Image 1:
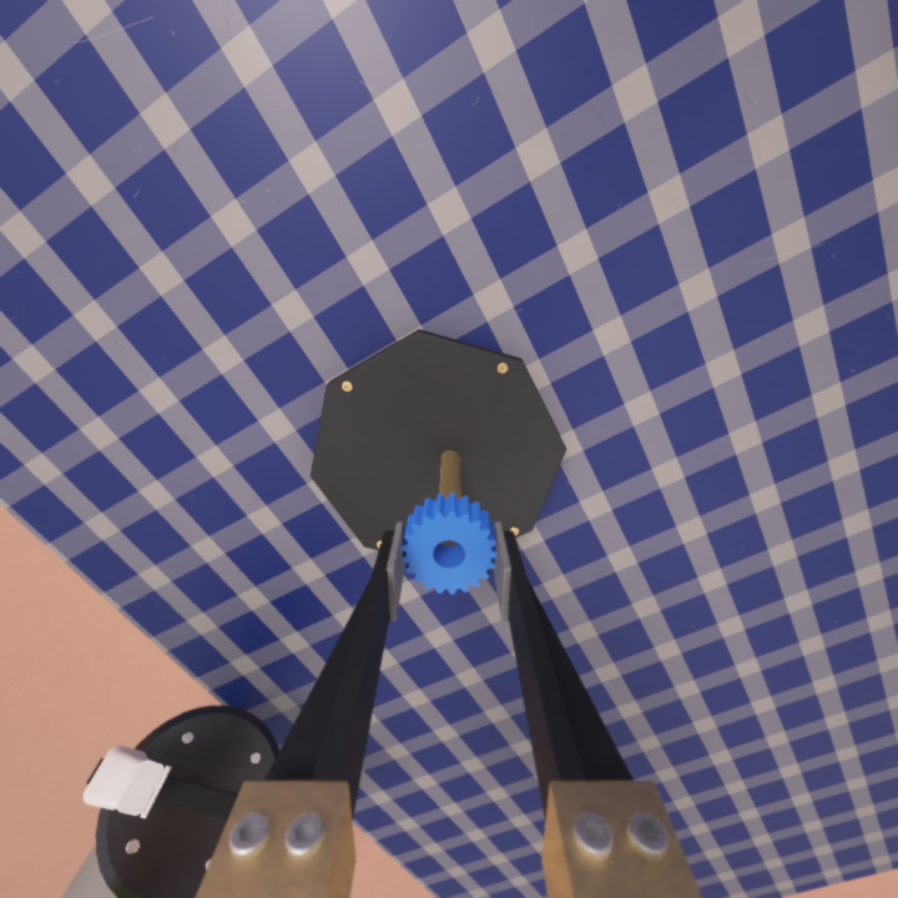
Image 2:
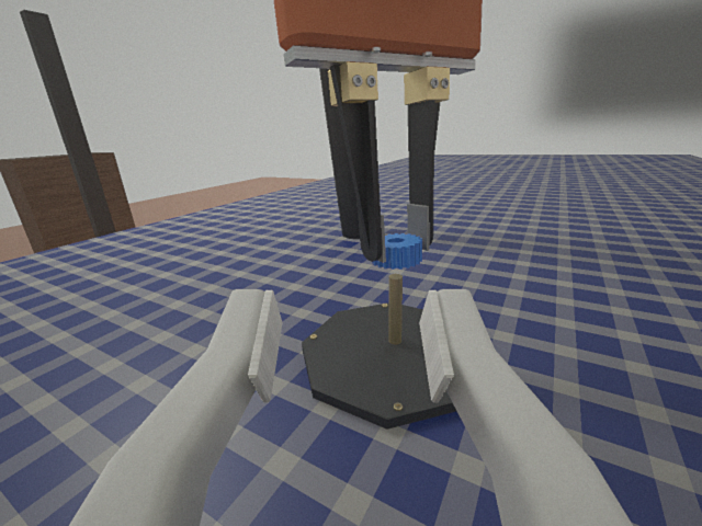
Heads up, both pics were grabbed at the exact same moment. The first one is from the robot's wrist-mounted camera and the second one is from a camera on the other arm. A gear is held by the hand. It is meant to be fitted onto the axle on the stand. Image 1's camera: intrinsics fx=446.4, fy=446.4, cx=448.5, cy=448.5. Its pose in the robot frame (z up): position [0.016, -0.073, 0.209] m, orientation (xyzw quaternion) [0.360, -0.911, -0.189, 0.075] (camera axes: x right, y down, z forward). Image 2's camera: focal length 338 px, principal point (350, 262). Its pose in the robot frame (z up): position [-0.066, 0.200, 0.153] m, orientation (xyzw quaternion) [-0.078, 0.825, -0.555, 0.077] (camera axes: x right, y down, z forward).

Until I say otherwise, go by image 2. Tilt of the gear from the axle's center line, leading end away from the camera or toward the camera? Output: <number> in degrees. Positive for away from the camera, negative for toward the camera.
-2
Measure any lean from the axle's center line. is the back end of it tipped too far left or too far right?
left
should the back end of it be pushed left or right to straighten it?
right
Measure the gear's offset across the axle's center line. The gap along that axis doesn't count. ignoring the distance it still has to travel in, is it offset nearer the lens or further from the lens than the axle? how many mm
nearer the lens, 1 mm
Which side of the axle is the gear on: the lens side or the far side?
the lens side
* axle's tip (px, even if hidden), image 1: (450, 512)
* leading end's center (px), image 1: (449, 533)
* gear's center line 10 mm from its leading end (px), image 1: (449, 548)
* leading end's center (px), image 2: (396, 260)
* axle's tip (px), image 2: (395, 276)
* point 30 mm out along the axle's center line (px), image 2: (396, 233)
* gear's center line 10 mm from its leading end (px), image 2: (396, 245)
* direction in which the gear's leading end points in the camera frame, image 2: [0.09, 0.94, 0.34]
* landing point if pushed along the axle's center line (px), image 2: (396, 277)
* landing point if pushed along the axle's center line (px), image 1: (449, 516)
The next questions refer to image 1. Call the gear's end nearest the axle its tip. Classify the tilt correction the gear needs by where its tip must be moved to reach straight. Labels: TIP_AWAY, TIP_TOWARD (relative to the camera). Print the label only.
TIP_TOWARD
